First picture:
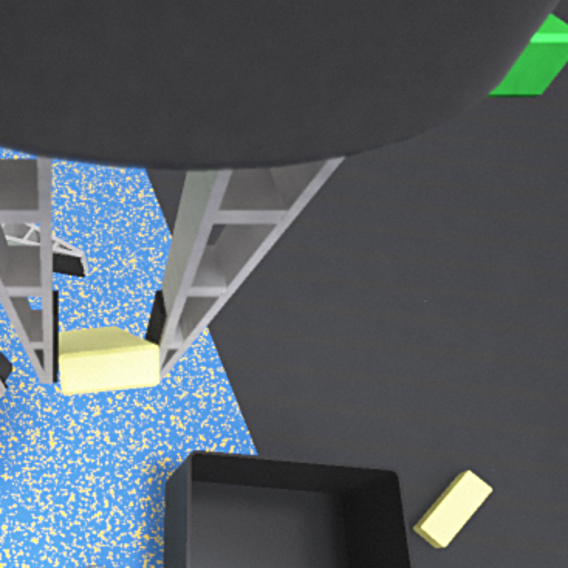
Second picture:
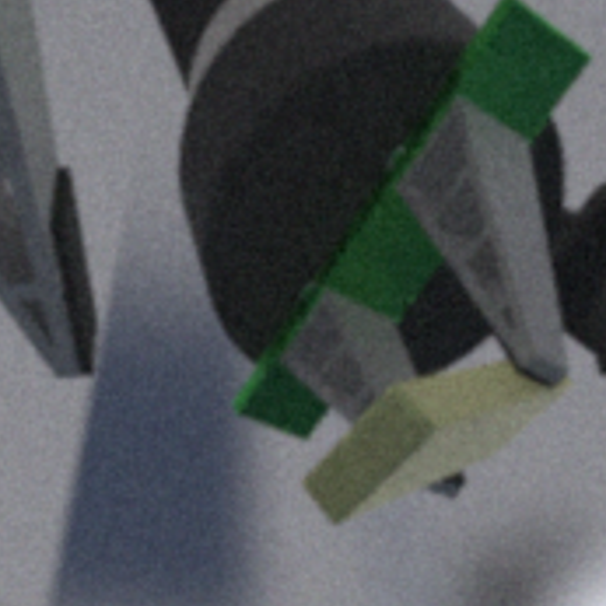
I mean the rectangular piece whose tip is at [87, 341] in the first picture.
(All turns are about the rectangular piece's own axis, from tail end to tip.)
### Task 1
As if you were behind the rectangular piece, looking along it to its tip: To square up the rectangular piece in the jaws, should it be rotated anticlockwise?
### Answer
no
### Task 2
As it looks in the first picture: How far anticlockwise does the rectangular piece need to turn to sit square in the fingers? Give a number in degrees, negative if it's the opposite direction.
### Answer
-6
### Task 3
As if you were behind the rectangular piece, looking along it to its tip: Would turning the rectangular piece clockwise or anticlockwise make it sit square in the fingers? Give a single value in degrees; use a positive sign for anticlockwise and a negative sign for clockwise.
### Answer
-6
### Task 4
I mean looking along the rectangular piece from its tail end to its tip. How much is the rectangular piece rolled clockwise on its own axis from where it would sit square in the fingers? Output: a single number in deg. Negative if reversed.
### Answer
-6
